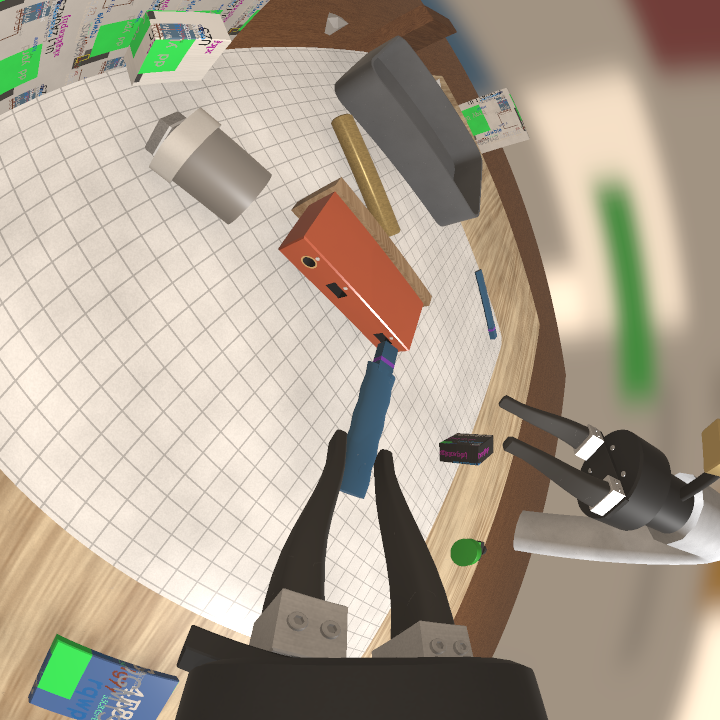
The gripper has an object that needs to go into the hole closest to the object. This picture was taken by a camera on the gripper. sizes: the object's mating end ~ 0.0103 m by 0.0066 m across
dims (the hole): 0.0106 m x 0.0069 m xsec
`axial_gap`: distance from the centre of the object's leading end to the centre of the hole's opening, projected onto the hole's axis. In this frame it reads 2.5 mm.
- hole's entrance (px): (382, 338)
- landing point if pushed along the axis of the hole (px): (389, 342)
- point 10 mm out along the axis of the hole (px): (377, 353)
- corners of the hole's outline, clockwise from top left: (372, 334), (382, 332), (392, 343), (383, 344)

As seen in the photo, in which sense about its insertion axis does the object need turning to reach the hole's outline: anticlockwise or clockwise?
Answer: clockwise

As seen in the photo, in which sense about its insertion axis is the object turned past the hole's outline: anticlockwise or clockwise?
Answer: anticlockwise
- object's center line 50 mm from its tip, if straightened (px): (359, 426)
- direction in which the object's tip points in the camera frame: [0.25, -0.83, 0.50]

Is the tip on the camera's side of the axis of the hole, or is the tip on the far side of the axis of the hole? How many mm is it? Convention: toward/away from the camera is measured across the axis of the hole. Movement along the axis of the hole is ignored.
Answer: far side, 1.7 mm

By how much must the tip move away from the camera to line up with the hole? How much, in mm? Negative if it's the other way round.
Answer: -1.7

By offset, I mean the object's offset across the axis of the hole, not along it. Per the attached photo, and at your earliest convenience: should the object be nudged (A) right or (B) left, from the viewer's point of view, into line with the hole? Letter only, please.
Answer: B

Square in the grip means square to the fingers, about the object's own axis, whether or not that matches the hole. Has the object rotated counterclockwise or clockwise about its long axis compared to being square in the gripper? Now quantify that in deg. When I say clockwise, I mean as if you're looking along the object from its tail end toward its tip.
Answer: clockwise, 19.3°
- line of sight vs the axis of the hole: 59.8°
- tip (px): (388, 346)

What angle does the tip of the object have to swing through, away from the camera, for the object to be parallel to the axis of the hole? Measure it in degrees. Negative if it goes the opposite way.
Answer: -4.4
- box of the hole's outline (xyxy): [372, 332, 392, 344]
